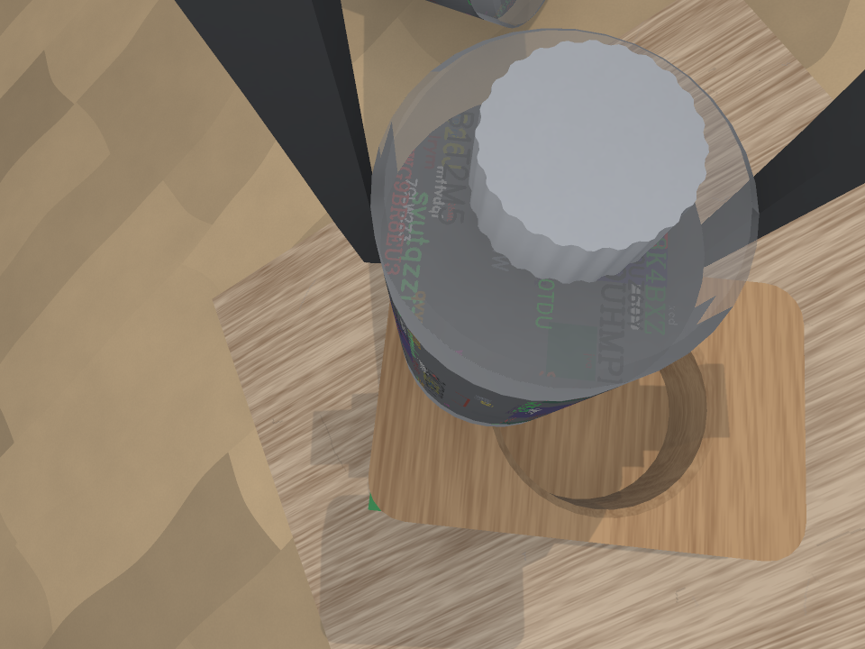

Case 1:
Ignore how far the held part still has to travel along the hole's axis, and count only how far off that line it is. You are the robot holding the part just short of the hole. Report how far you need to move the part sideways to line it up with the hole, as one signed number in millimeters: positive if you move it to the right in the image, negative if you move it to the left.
+30 mm
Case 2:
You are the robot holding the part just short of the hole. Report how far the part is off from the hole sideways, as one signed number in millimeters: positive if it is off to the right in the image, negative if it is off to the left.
-30 mm
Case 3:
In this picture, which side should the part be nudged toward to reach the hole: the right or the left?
It should be nudged toward the right.
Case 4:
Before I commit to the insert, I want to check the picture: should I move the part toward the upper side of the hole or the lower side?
Move it toward the lower side in the picture.
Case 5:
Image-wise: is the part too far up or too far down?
Too far up
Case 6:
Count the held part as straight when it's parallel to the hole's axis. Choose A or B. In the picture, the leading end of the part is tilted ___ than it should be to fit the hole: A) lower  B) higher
A
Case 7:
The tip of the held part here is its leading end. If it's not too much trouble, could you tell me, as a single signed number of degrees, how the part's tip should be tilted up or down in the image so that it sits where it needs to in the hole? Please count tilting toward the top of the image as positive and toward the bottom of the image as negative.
+2°
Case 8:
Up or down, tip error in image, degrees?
Down 2°
